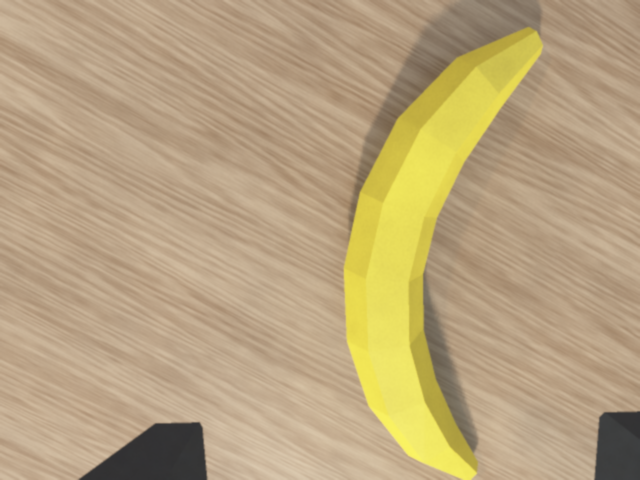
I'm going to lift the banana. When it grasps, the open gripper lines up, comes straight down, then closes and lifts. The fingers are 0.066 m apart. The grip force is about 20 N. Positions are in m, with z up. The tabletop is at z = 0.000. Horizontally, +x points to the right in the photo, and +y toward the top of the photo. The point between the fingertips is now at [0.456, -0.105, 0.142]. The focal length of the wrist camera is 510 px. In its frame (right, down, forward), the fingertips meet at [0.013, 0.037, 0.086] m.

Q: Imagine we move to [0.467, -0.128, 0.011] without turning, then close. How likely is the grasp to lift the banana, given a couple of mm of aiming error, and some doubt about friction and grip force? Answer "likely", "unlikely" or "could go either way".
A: likely
